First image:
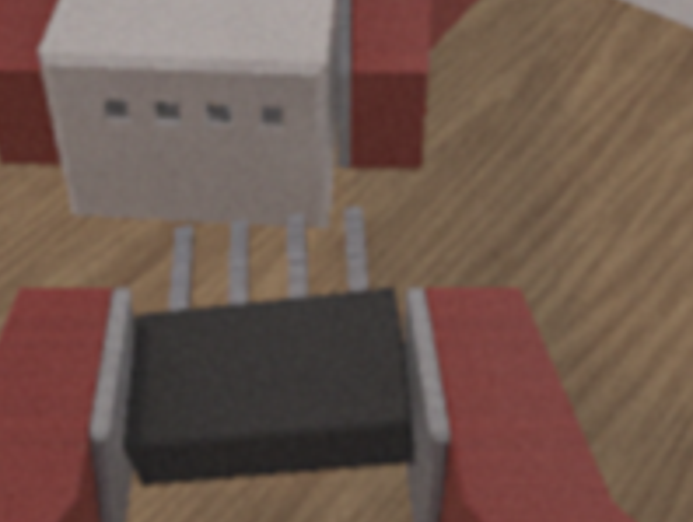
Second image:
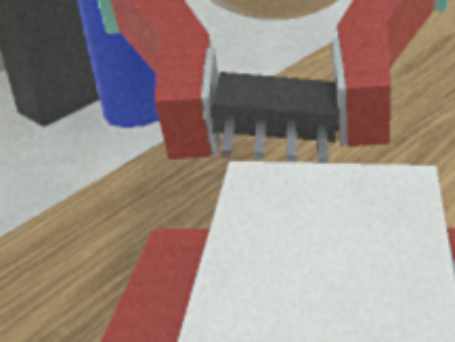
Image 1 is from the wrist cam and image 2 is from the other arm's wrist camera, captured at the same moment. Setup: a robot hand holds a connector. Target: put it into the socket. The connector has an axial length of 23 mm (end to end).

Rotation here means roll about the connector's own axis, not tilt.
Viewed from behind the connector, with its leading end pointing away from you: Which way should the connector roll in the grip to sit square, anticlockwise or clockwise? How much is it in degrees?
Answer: 10° clockwise

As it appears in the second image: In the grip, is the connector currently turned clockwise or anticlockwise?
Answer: Clockwise

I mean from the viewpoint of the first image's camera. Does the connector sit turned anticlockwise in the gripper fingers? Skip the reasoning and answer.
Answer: Yes

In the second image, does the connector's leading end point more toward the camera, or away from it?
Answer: Toward

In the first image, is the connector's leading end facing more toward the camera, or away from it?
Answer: Away

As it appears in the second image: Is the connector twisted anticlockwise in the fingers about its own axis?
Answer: No
